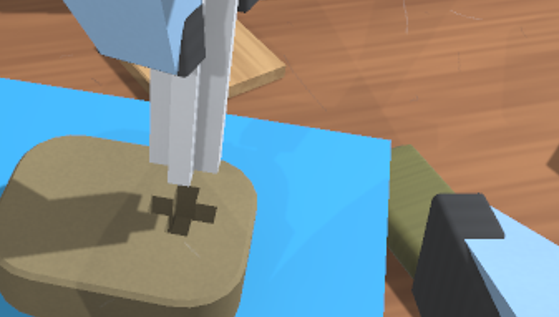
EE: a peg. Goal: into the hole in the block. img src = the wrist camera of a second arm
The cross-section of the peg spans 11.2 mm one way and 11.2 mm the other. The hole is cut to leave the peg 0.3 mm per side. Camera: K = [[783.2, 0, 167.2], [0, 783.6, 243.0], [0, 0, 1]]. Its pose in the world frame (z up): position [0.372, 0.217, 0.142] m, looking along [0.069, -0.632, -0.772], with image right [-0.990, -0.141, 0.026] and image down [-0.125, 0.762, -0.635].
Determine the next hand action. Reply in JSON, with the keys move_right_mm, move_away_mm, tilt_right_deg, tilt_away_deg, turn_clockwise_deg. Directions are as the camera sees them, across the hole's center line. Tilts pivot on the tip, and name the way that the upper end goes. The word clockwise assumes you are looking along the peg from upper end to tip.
{"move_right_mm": 0.0, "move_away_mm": 0.0, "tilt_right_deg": 0, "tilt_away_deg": 0, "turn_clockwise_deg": 0}
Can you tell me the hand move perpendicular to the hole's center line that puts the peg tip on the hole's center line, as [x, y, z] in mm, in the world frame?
[0.0, 0.0, 0.0]
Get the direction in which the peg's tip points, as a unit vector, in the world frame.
[0.00, 0.00, -1.00]
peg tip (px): [185, 163]
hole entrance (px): [182, 209]
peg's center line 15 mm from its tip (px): [189, 92]
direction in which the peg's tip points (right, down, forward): [-0.03, 0.64, 0.77]
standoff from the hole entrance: 11.2 mm
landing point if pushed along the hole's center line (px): [182, 209]
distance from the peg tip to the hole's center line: 0.0 mm
